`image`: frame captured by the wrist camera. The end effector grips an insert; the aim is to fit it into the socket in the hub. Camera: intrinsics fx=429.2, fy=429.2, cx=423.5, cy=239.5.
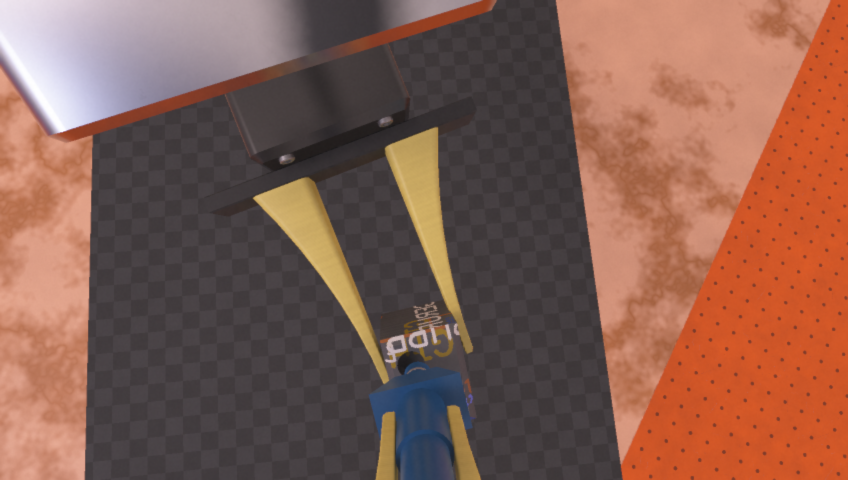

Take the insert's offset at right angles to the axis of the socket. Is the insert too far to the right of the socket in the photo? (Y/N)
Y

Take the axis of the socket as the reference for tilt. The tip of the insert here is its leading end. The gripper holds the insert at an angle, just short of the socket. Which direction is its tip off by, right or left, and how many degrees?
Right, 2.1 degrees

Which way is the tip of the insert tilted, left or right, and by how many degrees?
Right, 2.1 degrees

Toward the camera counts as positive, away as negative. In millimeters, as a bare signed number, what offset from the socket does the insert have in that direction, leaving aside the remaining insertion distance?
-1.4
